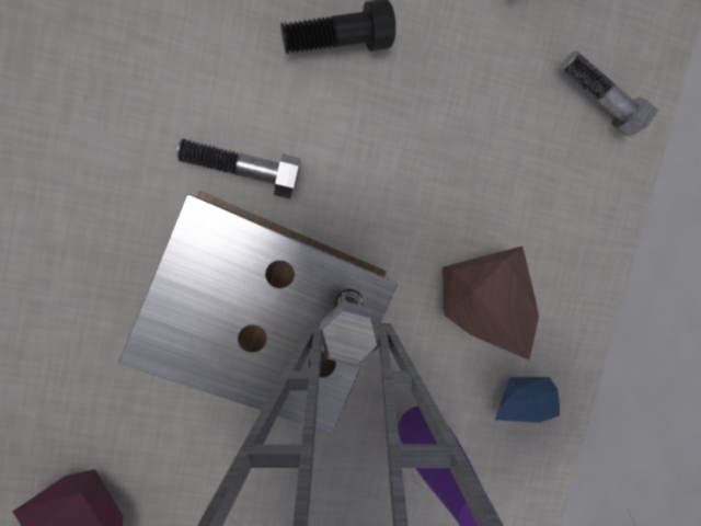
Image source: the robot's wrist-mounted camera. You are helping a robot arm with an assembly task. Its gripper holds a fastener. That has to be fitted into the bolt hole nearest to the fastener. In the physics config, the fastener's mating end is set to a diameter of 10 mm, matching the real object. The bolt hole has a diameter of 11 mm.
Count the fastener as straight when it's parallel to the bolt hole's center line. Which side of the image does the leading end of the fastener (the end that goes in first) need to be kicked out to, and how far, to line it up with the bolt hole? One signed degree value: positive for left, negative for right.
9°
